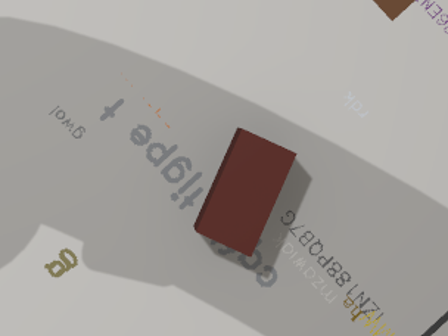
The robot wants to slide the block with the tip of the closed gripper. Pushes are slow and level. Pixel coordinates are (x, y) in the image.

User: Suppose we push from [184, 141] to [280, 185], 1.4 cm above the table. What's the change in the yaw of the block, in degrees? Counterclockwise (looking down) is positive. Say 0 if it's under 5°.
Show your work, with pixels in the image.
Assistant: In the image, it goes mostly right.
The center of mass is at [244, 190].
The push's line passes above the center of mass.
Pushing right, above the center of mass, turns it clockwise.
Answer: -47
